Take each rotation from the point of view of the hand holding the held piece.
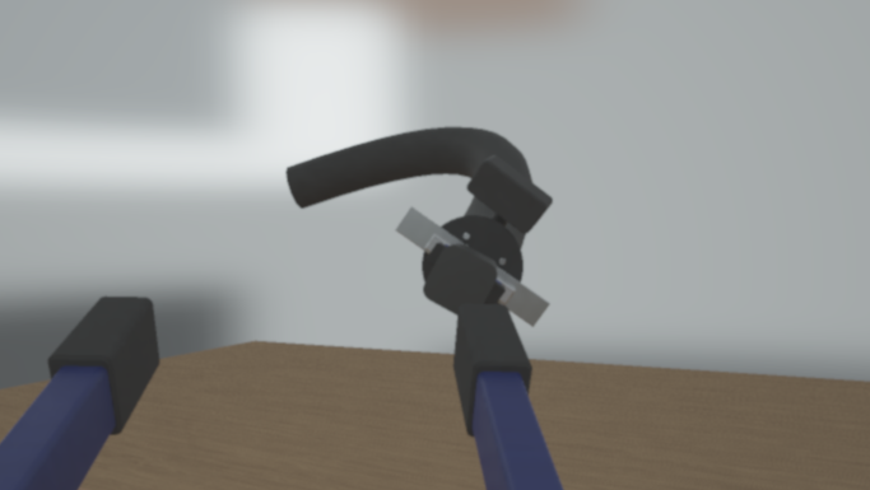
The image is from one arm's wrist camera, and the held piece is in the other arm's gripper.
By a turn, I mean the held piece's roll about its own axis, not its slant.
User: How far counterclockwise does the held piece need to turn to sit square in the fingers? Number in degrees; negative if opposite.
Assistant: 7
